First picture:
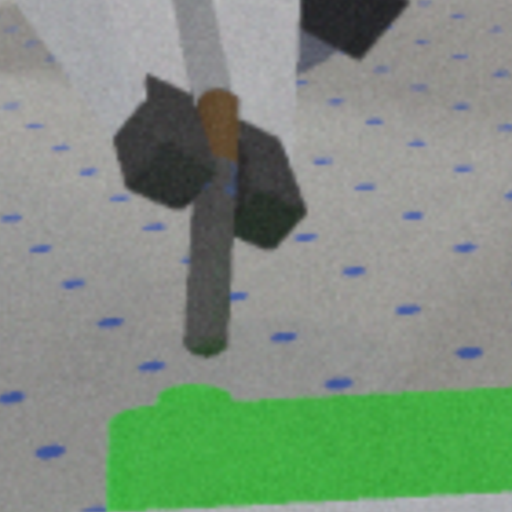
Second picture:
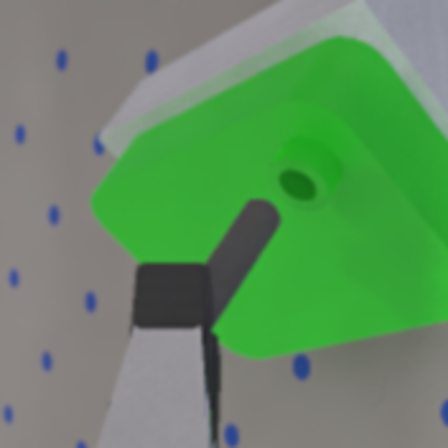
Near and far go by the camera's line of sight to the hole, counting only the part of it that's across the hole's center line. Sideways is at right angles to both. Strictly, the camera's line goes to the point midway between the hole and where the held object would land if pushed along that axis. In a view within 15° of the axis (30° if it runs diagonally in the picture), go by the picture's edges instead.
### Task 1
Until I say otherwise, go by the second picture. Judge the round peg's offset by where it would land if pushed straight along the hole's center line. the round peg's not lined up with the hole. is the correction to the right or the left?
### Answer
to the right
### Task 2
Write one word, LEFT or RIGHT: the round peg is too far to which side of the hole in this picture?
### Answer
LEFT
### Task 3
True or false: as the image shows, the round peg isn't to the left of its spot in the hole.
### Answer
False
